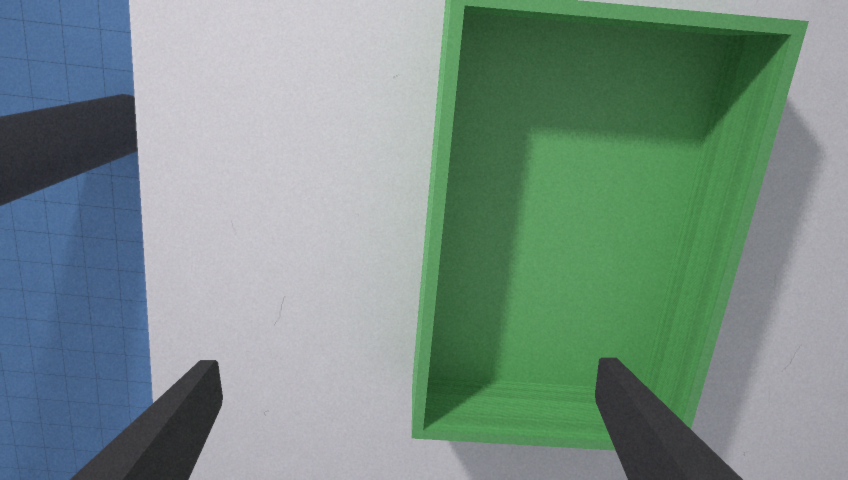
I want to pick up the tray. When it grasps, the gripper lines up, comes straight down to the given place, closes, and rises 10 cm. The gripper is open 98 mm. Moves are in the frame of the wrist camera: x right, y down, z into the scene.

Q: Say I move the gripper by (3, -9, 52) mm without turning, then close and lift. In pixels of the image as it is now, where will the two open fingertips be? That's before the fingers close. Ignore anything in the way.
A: (281, 317) and (559, 315)

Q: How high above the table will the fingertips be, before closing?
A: 33 mm

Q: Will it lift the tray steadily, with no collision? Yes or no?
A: Yes

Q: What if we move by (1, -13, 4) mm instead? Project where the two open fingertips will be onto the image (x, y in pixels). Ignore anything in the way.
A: (228, 329) and (595, 327)

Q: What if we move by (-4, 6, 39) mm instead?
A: (251, 369) and (548, 367)

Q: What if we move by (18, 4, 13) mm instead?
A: (300, 383) and (646, 381)

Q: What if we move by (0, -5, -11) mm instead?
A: (203, 369) and (611, 366)
